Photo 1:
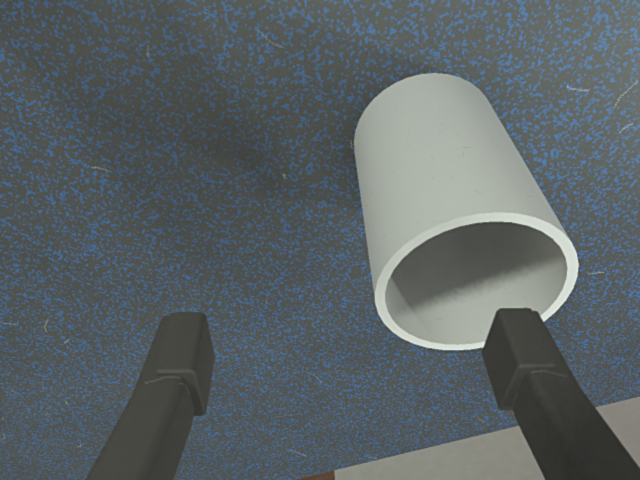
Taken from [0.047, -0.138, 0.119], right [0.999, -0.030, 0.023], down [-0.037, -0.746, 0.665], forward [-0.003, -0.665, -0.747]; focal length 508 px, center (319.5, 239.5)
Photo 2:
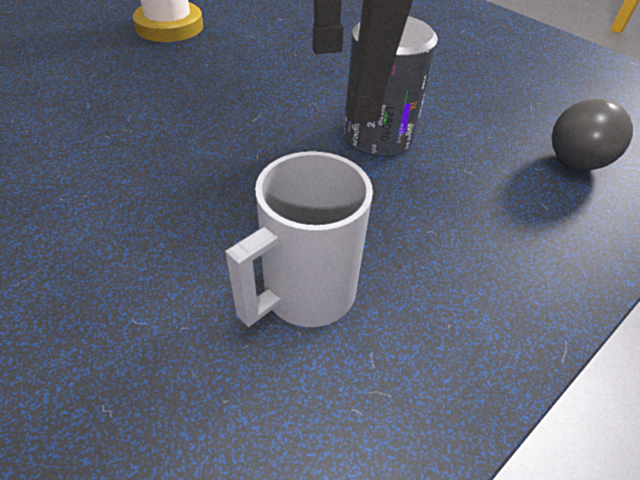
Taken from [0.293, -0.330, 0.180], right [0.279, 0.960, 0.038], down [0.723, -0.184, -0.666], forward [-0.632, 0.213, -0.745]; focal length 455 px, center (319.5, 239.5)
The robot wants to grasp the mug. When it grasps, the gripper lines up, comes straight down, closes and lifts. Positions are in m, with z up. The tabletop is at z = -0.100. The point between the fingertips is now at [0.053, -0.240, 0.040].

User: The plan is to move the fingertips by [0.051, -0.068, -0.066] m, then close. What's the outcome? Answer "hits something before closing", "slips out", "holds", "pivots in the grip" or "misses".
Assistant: holds
